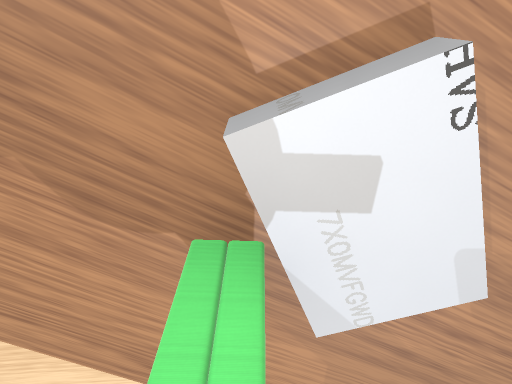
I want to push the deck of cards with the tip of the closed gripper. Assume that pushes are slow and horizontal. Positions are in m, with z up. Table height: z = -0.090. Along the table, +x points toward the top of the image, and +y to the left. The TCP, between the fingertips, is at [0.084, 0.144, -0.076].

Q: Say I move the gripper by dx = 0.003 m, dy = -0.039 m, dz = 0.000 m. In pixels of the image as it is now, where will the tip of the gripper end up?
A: [336, 259]

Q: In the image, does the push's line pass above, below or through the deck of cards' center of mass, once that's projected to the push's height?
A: Below it

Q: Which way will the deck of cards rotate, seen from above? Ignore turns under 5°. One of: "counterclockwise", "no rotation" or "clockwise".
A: counterclockwise

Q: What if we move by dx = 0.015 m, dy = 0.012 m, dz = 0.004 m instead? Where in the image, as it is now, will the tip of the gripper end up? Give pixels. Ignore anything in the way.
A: [190, 238]

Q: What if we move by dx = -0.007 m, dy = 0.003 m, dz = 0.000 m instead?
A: [220, 278]

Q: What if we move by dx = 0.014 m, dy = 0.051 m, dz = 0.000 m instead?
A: [81, 232]
